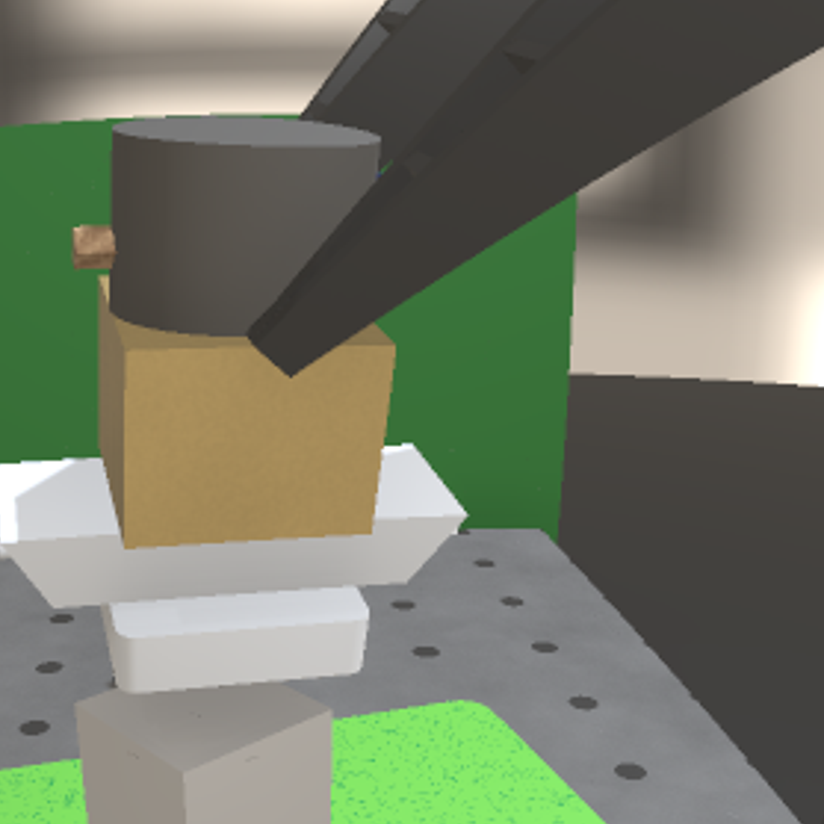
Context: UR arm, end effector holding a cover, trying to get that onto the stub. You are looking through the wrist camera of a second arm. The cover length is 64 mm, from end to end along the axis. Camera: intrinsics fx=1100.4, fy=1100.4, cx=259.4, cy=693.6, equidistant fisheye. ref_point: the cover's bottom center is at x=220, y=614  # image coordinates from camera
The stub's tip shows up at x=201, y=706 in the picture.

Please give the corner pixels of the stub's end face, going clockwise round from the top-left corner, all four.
x=74, y=703, x=216, y=651, x=332, y=709, x=183, y=773
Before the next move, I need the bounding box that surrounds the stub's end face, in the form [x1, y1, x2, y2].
[74, 651, 332, 773]
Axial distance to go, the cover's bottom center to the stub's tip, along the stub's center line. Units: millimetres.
11.4 mm
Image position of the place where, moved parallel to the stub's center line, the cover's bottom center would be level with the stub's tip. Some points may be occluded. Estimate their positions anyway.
x=222, y=690
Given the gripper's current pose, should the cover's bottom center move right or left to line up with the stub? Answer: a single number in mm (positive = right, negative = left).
-3.0
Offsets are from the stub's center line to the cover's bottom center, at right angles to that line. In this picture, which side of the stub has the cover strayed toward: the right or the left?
It has strayed toward the right.
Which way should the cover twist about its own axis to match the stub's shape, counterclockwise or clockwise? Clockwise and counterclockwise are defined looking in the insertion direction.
Counterclockwise
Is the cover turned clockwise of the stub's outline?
Yes.
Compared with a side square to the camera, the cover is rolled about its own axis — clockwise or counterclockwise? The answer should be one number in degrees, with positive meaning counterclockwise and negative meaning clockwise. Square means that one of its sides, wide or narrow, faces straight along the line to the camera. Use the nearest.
13
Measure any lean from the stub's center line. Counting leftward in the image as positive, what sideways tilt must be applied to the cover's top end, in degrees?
4°
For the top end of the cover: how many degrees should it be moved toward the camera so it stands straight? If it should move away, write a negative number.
-11°
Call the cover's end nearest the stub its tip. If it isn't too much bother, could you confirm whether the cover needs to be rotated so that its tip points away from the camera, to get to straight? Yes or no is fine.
No
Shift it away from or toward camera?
Toward
